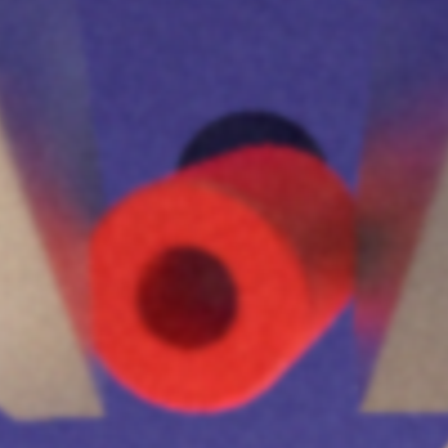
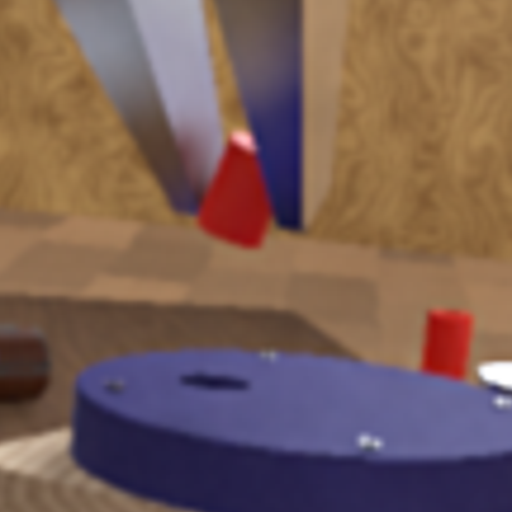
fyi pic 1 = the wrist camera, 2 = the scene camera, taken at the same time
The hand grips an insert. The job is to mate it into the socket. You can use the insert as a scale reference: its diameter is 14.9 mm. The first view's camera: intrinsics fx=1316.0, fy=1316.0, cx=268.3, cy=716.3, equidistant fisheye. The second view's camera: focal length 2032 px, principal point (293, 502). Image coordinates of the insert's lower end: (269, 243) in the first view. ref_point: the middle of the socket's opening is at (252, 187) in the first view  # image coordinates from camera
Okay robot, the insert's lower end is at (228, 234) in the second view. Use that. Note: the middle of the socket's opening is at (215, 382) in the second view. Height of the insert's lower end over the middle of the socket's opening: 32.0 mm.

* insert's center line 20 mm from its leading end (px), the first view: (187, 297)
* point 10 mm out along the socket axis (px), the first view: (255, 199)
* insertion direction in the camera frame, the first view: [-0.04, -0.49, 0.87]
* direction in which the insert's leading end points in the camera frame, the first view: [0.25, -0.49, 0.83]
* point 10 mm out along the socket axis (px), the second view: (219, 337)
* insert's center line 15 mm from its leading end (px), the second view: (253, 169)
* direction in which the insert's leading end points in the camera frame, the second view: [-0.37, 0.87, 0.33]
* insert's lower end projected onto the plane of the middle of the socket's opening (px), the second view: (214, 381)
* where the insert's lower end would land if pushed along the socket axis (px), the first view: (257, 193)
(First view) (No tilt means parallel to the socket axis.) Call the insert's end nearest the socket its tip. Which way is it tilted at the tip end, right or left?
right
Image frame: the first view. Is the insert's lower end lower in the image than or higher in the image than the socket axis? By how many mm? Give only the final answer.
lower, 0.6 mm
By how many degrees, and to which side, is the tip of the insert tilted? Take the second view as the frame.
16° to the left
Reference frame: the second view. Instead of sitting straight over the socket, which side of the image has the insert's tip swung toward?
Left
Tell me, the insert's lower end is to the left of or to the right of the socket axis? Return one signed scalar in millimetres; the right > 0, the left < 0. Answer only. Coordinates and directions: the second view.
-0.2
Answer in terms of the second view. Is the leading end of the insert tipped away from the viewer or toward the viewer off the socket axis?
away
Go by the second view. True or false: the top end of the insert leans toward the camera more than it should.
True
